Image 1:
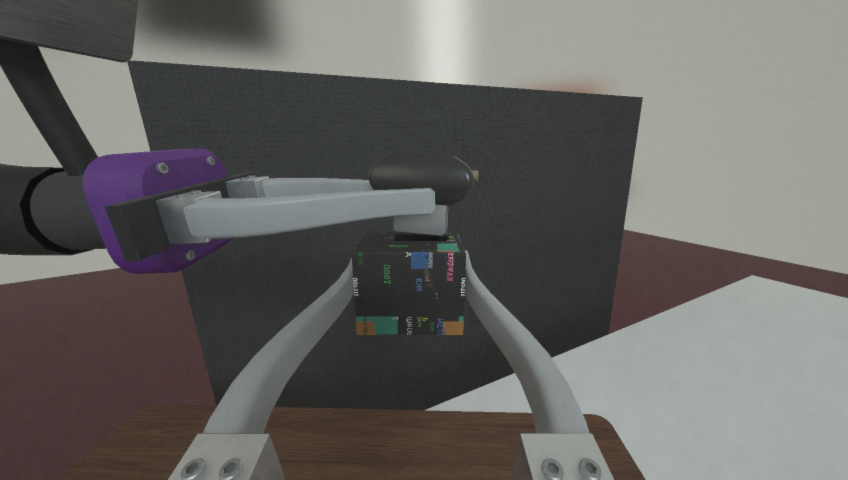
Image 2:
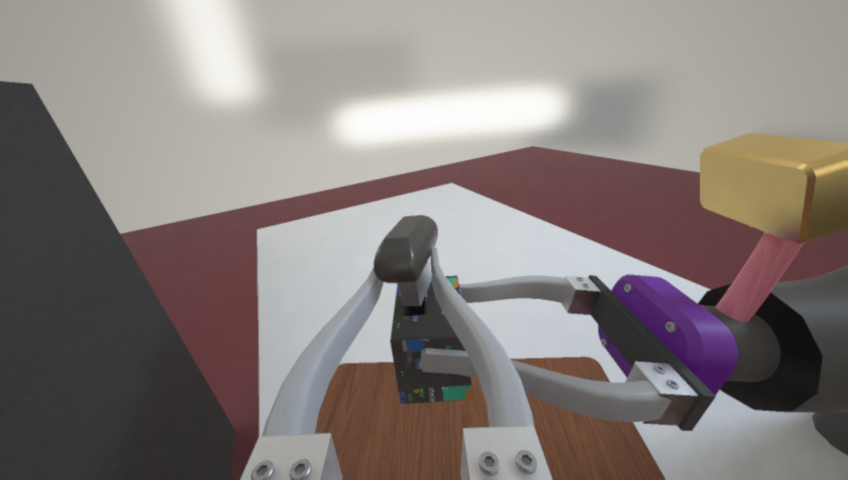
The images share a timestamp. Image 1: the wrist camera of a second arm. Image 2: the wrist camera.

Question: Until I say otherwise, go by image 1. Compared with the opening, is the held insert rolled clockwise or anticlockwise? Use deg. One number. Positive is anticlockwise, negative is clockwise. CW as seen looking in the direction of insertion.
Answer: -14.1
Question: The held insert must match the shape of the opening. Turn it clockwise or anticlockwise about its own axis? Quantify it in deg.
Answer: anticlockwise, 14.1°
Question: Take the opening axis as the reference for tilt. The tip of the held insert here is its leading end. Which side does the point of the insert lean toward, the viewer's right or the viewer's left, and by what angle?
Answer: The viewer's left, 3.0°
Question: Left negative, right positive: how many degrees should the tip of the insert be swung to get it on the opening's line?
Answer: 3.0°
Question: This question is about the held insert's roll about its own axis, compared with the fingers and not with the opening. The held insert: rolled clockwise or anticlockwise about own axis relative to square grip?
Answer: clockwise
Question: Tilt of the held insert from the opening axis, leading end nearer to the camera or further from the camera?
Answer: nearer
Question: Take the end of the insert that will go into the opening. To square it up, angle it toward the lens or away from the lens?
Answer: Away from the lens
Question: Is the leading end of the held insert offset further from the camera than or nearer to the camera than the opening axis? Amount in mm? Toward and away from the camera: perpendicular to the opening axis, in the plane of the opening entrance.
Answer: nearer, 2.0 mm
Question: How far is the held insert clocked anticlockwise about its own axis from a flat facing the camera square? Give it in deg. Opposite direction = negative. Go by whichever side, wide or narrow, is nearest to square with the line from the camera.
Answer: -14.1
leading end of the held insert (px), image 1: (420, 231)
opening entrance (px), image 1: (420, 237)
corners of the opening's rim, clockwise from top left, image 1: (395, 235), (445, 235), (447, 240), (393, 240)
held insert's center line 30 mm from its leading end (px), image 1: (423, 173)
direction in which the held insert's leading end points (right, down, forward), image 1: [-0.05, 0.98, 0.20]
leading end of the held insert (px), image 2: (418, 292)
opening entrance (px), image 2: (415, 298)
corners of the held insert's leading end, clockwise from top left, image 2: (416, 280), (431, 280), (420, 306), (403, 306)
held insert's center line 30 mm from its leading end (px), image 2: (408, 241)
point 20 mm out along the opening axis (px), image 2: (411, 266)
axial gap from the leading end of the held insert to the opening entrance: 3.7 mm
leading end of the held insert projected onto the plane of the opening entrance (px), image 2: (418, 298)
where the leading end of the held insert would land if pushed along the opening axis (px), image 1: (420, 238)
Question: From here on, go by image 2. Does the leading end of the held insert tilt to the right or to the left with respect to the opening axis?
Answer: right
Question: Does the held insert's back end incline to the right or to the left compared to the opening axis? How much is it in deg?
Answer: left, 4.0°
